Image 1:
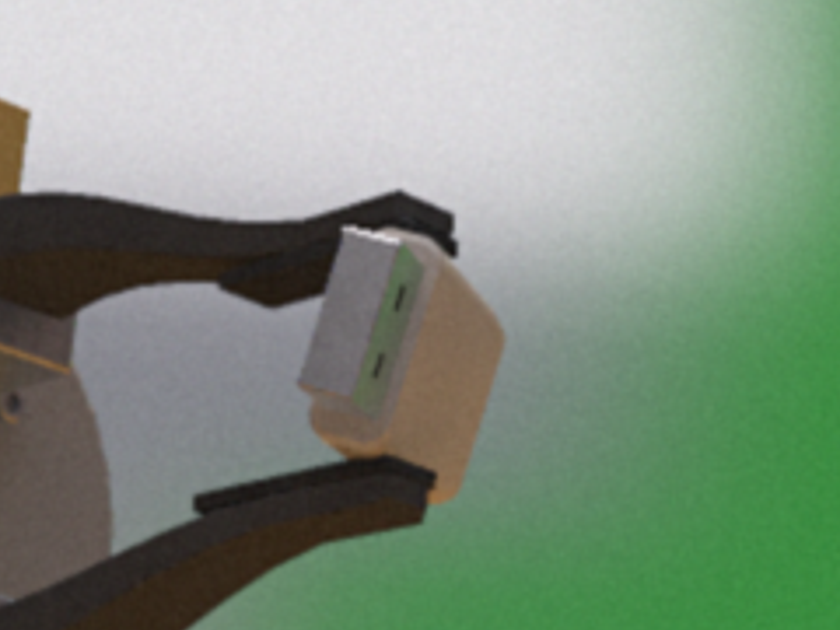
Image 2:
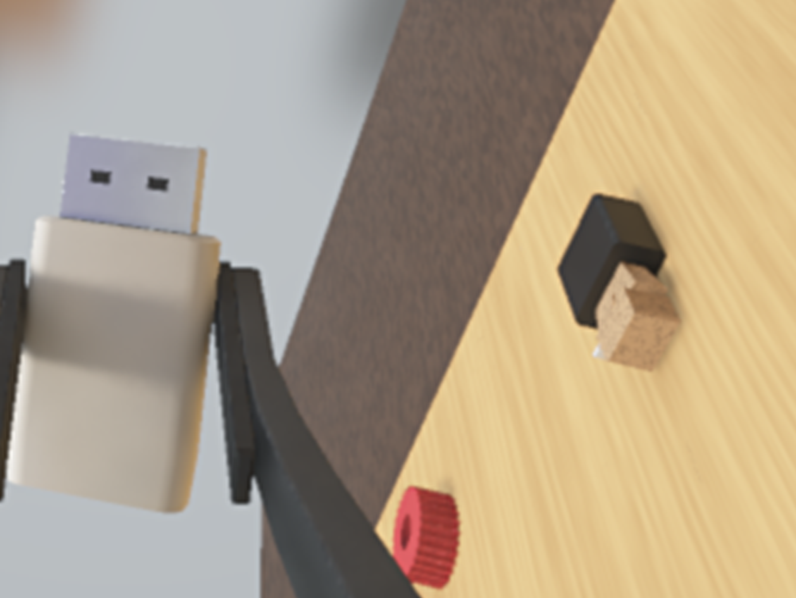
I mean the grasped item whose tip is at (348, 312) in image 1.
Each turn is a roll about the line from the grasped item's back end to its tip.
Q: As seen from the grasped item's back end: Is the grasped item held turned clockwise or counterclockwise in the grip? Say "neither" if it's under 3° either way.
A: counterclockwise
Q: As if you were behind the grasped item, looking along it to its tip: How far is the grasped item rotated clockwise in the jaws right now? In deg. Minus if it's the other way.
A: -14
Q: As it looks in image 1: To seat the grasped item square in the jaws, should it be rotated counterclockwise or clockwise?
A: counterclockwise
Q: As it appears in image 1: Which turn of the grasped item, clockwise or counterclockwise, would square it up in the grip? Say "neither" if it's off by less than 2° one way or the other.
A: counterclockwise
